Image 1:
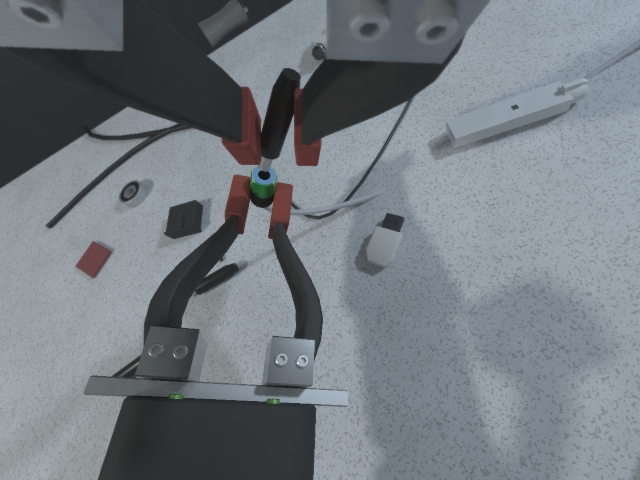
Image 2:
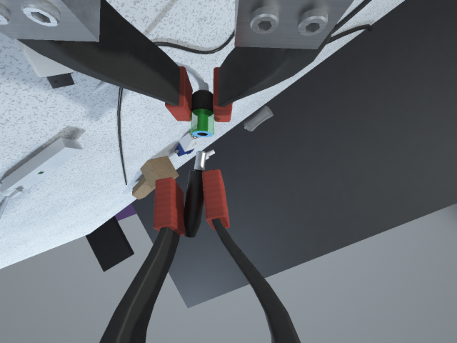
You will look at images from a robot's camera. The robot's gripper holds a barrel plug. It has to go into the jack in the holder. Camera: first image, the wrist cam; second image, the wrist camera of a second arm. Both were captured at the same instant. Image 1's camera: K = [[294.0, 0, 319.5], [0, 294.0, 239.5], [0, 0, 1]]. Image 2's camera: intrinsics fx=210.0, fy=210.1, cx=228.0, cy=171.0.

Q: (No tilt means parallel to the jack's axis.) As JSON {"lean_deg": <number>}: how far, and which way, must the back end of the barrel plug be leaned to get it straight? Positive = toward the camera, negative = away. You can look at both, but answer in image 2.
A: {"lean_deg": 9}
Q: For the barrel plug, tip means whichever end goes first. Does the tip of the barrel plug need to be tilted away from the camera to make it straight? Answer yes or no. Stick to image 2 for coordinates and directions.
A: yes
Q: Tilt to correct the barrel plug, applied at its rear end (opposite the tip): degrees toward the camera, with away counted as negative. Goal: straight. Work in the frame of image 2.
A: 9°
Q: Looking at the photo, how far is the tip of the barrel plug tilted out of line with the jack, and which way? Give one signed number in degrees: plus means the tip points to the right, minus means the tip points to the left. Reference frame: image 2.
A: 6°
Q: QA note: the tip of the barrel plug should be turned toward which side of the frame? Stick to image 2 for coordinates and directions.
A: Left
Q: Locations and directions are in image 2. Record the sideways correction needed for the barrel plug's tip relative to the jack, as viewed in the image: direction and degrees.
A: Left, 6°
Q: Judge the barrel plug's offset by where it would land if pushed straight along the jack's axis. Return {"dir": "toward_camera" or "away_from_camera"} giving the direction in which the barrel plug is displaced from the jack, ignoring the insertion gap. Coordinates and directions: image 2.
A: {"dir": "toward_camera"}
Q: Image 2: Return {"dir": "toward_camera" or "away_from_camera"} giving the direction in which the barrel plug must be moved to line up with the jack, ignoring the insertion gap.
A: {"dir": "away_from_camera"}
